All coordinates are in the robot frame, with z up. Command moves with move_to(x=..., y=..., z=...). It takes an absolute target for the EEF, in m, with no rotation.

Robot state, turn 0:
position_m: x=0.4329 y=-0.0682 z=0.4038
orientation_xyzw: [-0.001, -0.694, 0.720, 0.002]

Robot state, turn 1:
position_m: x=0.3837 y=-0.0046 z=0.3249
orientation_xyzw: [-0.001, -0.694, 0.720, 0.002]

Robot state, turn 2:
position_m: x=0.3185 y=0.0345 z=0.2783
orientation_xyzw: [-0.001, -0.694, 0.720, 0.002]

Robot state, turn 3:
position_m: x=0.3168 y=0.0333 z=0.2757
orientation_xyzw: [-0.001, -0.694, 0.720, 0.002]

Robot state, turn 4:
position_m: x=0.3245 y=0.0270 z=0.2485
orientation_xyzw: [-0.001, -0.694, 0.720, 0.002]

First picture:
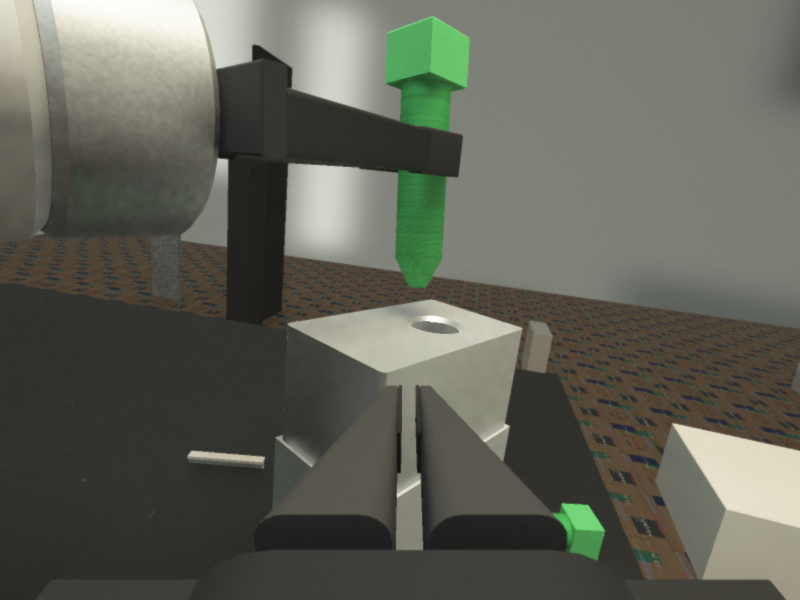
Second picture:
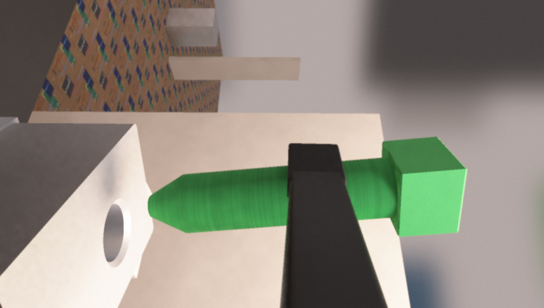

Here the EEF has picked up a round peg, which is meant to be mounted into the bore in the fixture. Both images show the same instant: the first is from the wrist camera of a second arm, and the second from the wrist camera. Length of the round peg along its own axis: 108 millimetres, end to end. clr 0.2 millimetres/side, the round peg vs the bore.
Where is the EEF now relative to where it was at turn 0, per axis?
x=-0.1084 y=0.0952 z=-0.1553
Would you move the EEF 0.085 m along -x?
move_to(x=0.2395, y=0.0270, z=0.2485)
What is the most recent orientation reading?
[-0.001, -0.694, 0.720, 0.002]
